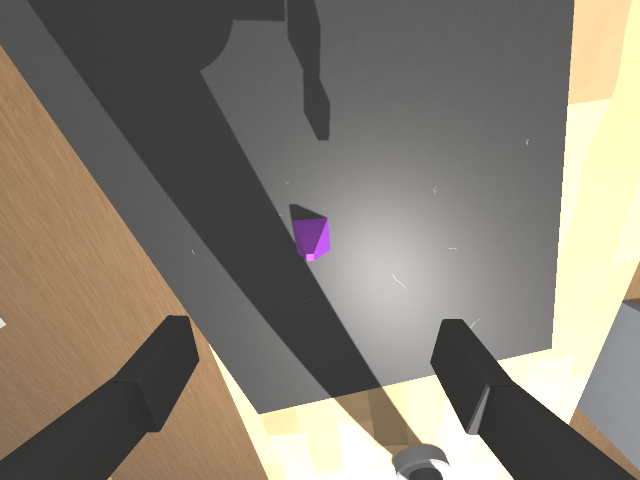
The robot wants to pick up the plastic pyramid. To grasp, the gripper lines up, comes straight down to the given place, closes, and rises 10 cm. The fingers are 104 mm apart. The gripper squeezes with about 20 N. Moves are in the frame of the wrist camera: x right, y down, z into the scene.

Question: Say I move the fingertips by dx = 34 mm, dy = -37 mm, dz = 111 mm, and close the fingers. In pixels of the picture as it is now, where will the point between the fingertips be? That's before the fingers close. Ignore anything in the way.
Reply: [355, 247]

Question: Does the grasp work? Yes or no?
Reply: Yes

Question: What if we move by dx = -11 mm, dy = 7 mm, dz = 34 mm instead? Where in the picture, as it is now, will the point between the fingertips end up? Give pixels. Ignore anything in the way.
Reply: [297, 326]

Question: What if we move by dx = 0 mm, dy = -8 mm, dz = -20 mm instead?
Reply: [314, 342]

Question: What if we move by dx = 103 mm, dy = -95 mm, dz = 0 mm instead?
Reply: [553, 120]

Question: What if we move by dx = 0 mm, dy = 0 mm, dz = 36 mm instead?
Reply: [316, 313]
